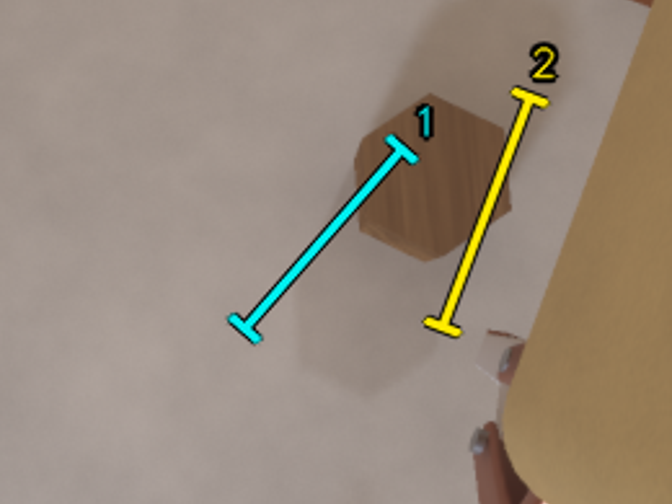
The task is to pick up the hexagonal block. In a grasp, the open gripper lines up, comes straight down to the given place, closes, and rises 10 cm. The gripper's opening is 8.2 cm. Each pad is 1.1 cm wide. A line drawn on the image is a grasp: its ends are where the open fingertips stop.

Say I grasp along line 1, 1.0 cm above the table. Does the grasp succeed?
No
